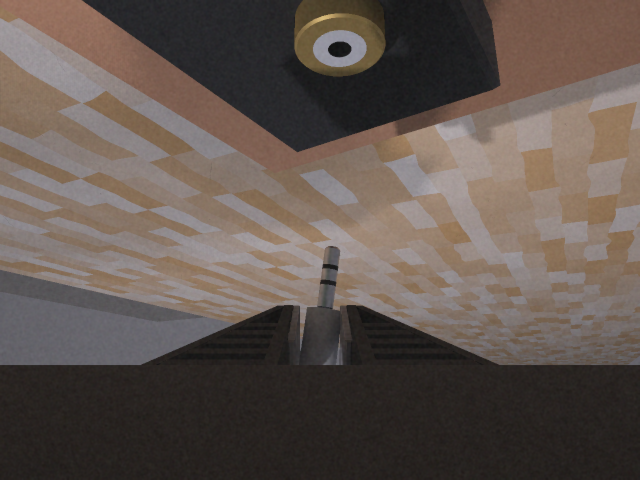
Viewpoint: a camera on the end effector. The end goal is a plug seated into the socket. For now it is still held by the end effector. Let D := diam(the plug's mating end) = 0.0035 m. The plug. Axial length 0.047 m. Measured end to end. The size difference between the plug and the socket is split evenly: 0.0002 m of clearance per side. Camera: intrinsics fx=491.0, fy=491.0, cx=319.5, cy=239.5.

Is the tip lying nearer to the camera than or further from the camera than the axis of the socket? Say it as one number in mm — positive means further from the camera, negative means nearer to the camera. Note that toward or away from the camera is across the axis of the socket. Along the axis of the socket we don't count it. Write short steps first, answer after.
Tip at [332, 247], socket at [339, 49]
Gap along the axis ≈ 22.8 mm
Pushed straight in, it lands at [332, 155]
Its miss has a component of 102.9 px further from the camera
Scale that way ≈ 2.78 px/mm
Offset = 102.9 / 2.78 = 37.0 mm
Answer: 37.0
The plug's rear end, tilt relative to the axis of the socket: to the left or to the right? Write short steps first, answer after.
Tip at [332, 247]
20 mm back along its center line: [320, 337]
If it were straight, that would be at [333, 338]
The difference has a component of 12.9 px to the left
At about 4.71 px/mm, that's 12.9 / 4.71 = 2.7 mm
Its rear end leans asin(2.7 / 20) = 8° that way, so its tip points to the right
Answer: left
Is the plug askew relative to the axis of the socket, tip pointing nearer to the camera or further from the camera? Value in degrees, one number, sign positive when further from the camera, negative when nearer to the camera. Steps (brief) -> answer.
If it were straight, the plug would be seen about 73° from end-on
It's seen about 77° from end-on
Its rear end leans 77 - 73 = 4° further from the camera, so its tip points nearer to the camera
Answer: -4
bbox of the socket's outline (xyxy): [328, 41, 351, 57]
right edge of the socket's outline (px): [351, 49]
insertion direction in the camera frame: [0.00, -0.95, 0.31]
